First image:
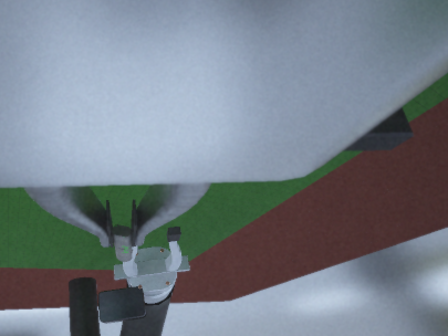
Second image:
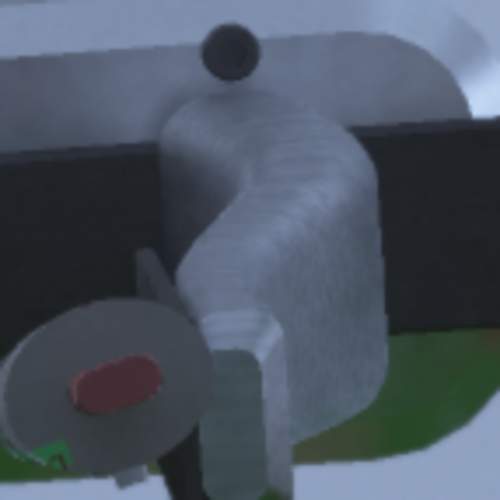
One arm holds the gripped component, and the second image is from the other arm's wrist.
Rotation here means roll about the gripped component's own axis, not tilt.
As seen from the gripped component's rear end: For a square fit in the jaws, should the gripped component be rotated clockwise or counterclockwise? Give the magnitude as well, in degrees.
16° counterclockwise

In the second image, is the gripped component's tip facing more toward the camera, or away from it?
toward
